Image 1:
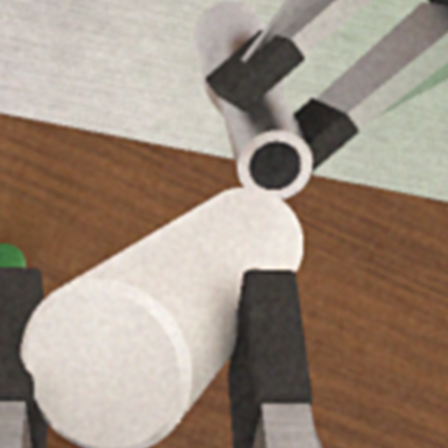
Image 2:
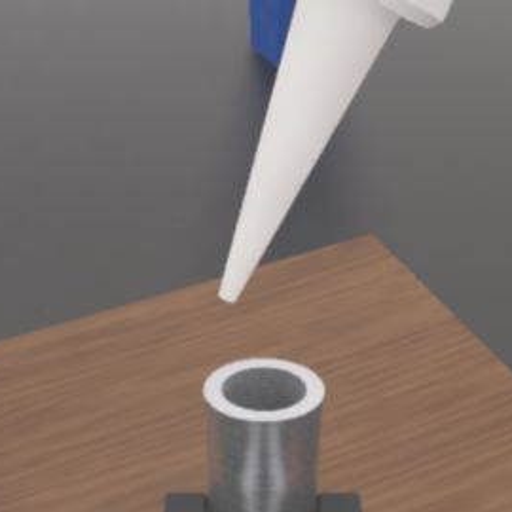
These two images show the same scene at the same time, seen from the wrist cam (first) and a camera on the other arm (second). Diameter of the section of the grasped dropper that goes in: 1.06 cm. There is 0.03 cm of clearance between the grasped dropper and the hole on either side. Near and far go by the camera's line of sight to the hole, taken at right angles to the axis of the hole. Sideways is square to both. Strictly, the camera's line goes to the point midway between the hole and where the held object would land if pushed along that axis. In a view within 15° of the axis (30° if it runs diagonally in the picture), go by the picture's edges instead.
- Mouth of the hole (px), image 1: (275, 166)
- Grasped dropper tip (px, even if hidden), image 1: (282, 211)
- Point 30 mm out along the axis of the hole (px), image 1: (296, 225)
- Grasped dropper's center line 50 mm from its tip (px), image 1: (228, 259)
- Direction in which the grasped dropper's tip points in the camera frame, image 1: [0.35, -0.20, 0.91]
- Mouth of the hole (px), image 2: (264, 388)
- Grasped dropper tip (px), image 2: (227, 297)
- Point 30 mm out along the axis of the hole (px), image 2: (267, 142)
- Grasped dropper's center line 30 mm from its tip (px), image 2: (333, 40)
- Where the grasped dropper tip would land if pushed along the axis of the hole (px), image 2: (228, 376)
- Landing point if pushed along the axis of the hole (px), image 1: (275, 190)

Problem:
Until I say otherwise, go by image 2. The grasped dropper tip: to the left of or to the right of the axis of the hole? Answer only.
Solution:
Left

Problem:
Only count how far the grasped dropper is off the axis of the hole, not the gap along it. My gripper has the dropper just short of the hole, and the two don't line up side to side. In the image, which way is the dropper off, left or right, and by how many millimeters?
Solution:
Left, 5 mm

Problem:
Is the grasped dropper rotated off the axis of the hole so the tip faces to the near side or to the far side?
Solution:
Near side

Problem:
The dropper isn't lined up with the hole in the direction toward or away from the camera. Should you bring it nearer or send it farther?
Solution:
Nearer

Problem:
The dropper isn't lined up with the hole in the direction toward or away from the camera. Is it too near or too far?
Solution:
Too far

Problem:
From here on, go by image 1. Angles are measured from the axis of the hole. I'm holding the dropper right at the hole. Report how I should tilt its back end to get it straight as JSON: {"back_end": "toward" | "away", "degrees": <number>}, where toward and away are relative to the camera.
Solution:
{"back_end": "away", "degrees": 20}

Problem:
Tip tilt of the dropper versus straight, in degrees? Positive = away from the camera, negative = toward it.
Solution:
+20°
